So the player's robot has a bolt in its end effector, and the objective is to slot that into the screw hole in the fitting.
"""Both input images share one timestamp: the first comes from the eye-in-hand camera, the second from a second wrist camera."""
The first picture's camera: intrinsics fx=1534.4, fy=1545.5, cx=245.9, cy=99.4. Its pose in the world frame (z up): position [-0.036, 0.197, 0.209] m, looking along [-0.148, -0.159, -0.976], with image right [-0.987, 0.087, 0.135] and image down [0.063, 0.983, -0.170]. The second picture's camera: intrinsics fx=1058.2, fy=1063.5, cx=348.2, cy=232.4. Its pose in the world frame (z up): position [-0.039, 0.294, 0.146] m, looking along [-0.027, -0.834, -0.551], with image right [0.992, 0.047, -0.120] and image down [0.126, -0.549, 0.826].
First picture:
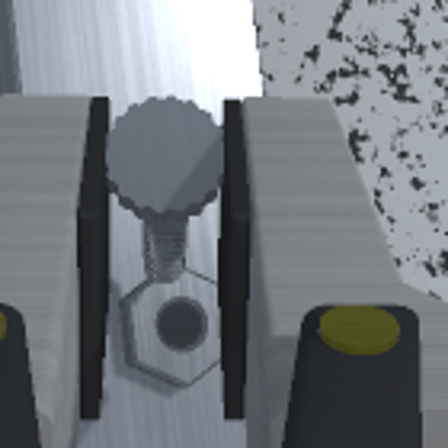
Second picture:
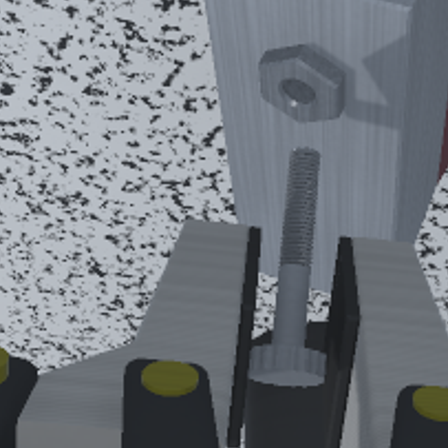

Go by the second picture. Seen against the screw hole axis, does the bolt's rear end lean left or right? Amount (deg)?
19° right

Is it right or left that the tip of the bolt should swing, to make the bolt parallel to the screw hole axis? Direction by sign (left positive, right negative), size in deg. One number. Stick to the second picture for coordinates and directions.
-19

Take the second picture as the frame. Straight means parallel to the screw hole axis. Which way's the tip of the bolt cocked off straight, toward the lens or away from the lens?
Toward

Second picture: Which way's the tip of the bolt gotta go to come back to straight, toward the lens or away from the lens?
Away

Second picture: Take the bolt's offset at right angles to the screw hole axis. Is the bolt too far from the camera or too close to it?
Too far from the camera, by 5 mm.

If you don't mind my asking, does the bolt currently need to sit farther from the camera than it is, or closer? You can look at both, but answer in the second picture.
closer
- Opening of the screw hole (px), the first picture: (182, 324)
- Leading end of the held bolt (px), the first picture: (164, 264)
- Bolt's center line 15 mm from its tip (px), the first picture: (165, 211)
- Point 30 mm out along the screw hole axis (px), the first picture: (299, 303)
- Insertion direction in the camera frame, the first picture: [-0.34, 0.19, 0.92]
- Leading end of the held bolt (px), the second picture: (305, 153)
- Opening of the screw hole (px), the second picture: (297, 94)
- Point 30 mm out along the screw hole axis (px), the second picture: (199, 293)
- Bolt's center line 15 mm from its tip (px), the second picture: (295, 268)
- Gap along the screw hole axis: 4 mm
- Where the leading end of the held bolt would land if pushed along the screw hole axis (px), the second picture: (317, 128)
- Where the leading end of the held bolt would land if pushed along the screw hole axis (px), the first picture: (151, 268)

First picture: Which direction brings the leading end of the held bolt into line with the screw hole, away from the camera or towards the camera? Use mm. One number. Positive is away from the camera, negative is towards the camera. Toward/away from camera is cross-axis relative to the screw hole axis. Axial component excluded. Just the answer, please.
+2

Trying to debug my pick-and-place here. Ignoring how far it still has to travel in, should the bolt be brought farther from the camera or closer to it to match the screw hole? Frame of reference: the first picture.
Farther

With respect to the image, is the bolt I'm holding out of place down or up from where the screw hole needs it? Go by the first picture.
up
